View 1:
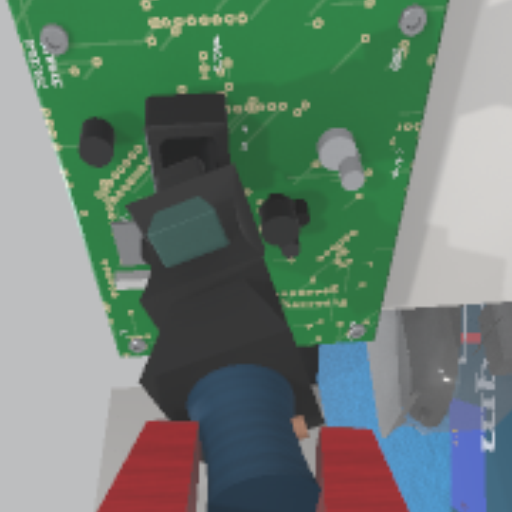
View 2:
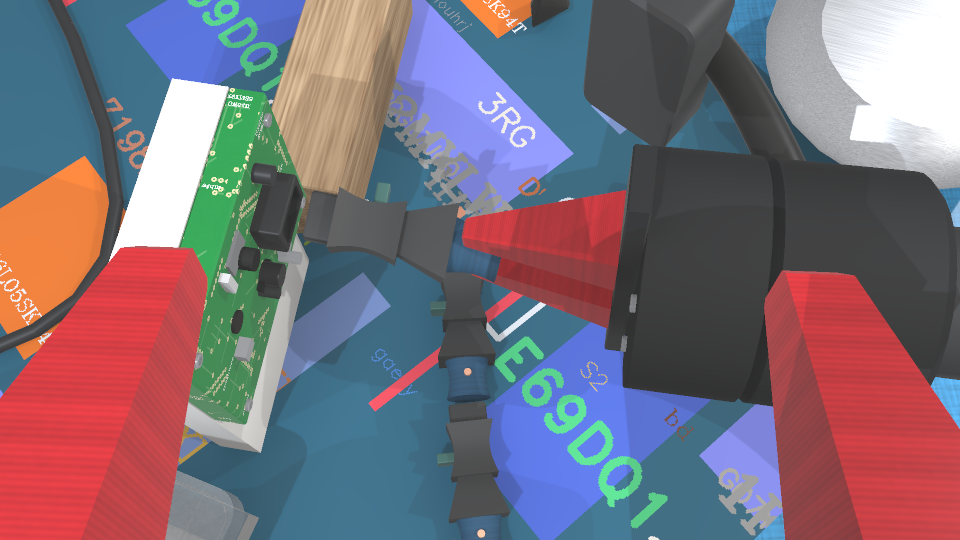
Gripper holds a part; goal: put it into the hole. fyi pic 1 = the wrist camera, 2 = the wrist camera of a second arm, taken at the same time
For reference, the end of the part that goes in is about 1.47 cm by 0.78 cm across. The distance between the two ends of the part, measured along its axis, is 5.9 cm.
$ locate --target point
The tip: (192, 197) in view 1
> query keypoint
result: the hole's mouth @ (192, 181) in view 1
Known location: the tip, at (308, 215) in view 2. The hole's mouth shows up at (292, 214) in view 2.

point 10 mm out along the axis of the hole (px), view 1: (193, 219)
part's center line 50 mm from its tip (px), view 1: (251, 448)
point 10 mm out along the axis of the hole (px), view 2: (324, 219)
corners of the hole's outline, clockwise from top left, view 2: (295, 184), (300, 197), (288, 242), (283, 231)
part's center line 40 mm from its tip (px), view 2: (439, 242)
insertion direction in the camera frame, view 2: [-0.99, -0.15, 0.04]
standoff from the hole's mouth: 5.0 mm
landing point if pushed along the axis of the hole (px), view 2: (292, 212)
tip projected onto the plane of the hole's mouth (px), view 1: (191, 179)
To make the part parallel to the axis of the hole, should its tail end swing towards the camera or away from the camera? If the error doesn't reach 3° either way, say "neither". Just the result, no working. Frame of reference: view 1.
neither
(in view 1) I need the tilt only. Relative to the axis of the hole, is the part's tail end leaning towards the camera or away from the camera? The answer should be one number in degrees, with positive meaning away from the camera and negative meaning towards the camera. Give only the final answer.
-1
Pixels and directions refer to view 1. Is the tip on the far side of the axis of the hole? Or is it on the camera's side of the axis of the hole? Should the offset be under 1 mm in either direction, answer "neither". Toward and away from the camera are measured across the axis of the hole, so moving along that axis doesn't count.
neither
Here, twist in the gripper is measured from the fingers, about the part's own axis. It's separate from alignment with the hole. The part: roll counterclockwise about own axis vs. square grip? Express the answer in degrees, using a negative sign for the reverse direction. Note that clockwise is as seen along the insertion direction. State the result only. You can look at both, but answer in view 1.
17
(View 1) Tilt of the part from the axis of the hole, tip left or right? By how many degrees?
left, 8°
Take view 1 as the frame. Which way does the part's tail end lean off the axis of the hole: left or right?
right
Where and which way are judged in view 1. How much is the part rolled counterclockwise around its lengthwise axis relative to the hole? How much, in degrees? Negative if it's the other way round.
15
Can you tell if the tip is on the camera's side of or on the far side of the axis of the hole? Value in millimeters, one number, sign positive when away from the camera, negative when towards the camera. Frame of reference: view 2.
0.1
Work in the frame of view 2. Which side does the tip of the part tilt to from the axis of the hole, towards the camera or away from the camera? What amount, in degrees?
towards, 7°
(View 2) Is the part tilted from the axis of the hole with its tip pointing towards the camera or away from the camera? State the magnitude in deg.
towards, 7°
